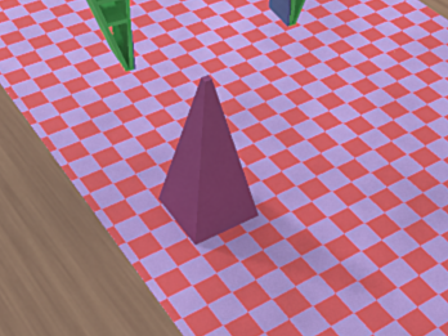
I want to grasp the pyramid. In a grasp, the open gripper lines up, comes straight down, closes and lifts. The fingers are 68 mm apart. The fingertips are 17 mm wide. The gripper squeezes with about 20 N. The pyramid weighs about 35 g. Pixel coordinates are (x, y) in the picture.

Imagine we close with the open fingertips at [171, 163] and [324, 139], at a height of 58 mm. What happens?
The fingers miss it, and close on air.
